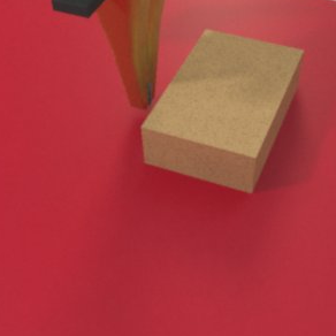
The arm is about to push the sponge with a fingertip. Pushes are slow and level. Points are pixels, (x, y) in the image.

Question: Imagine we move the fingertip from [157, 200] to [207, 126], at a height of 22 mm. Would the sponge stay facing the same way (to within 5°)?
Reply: Yes.

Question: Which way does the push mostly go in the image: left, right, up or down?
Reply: up
